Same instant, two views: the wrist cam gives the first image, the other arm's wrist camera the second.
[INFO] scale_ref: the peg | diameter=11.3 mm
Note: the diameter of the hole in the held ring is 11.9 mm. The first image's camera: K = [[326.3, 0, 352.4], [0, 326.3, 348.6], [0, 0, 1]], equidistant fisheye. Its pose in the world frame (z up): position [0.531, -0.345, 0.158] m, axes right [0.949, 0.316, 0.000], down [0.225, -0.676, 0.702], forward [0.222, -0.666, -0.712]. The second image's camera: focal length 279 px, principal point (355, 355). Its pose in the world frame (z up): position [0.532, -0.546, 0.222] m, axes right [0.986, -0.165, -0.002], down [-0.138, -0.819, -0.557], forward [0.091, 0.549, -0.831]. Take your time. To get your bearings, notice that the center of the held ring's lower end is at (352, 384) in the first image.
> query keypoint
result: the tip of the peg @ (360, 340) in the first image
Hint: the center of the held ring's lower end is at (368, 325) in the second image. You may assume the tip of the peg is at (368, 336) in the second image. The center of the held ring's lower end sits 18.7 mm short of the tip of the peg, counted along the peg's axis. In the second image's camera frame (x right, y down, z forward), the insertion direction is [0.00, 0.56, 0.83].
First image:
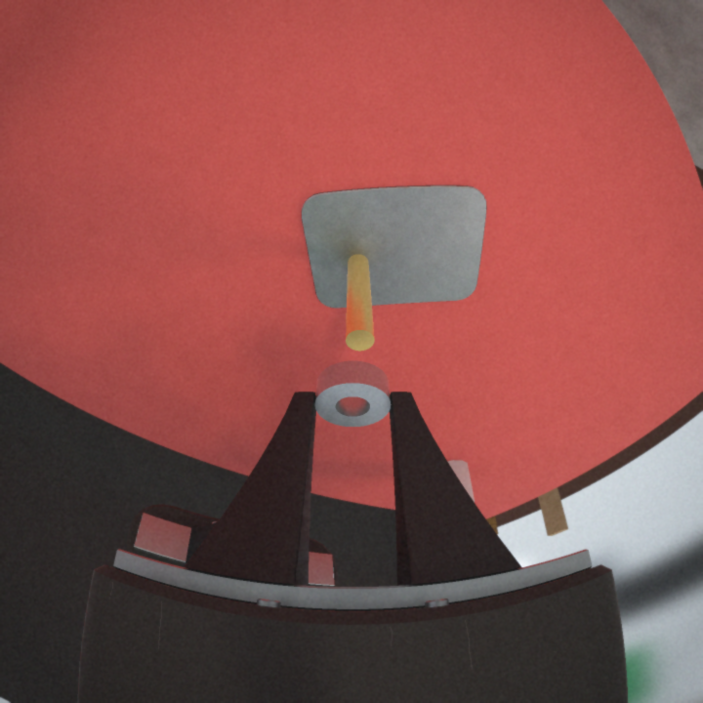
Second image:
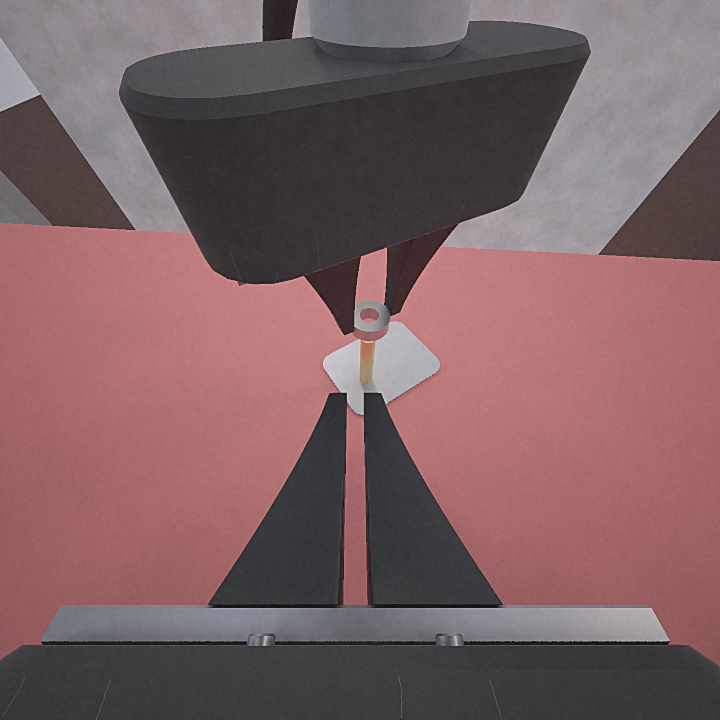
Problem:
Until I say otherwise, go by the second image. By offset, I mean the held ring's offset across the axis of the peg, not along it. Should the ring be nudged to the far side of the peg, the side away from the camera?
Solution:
Yes
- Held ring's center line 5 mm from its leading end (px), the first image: (352, 395)
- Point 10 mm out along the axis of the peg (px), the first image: (360, 359)
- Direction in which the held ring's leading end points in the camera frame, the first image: [0.00, -0.70, 0.71]
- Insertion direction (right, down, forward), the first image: [0.00, -0.70, 0.71]
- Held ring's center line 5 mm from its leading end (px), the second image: (369, 320)
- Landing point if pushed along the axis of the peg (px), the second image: (367, 342)
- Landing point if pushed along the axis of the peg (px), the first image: (352, 348)
